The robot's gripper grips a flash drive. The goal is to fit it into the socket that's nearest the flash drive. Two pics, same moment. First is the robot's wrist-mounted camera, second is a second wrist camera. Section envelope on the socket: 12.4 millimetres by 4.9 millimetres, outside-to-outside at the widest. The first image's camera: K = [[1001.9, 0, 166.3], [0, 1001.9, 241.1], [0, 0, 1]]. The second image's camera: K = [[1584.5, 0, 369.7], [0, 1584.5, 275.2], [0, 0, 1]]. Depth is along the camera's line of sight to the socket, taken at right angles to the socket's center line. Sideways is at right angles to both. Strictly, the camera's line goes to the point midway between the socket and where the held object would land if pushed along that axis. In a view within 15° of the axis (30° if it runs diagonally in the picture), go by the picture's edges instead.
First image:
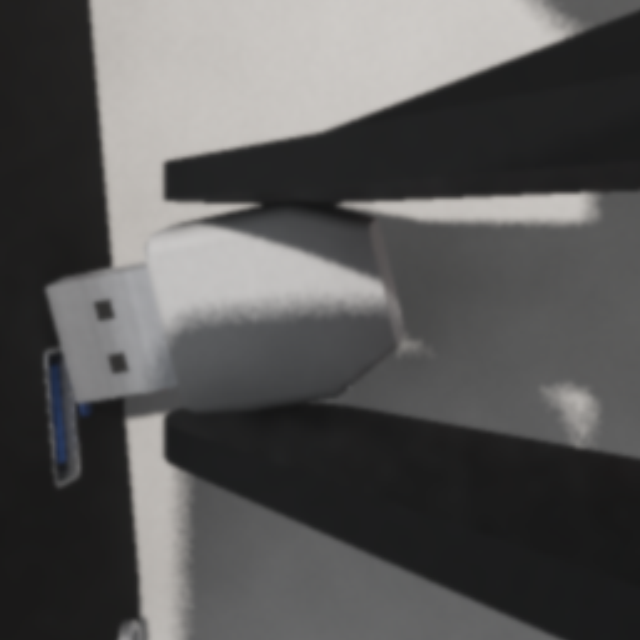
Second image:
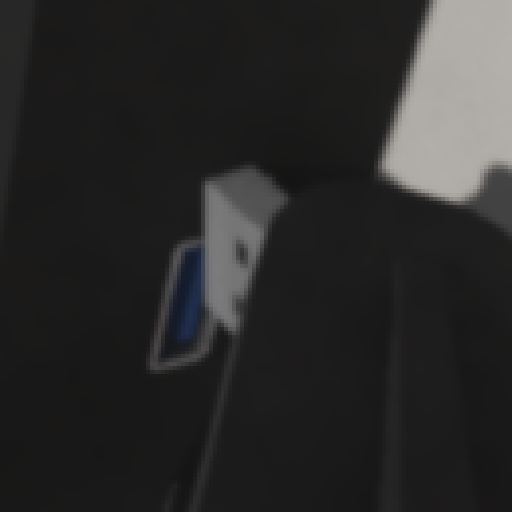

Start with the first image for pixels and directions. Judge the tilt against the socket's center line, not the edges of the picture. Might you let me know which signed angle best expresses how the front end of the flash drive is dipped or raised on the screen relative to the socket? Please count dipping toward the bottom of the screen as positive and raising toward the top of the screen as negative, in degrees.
+6°

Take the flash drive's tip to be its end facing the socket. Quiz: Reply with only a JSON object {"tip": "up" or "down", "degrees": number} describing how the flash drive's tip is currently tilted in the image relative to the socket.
{"tip": "down", "degrees": 6}

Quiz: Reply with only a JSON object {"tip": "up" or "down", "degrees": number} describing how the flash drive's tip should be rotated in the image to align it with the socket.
{"tip": "up", "degrees": 6}

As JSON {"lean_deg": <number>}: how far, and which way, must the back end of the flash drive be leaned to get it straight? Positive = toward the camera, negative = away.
{"lean_deg": -4}

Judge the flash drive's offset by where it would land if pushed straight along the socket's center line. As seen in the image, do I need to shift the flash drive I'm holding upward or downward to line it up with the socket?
downward

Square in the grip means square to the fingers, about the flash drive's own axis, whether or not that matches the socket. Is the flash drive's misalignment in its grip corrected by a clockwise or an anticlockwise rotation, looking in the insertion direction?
Clockwise

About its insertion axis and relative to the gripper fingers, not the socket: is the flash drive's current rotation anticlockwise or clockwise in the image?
anticlockwise

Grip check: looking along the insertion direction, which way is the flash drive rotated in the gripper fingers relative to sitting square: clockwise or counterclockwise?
Counterclockwise

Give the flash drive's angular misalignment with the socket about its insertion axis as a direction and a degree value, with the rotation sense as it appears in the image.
anticlockwise 9 deg

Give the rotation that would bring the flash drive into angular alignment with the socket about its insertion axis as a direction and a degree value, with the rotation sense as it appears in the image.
clockwise 9 deg
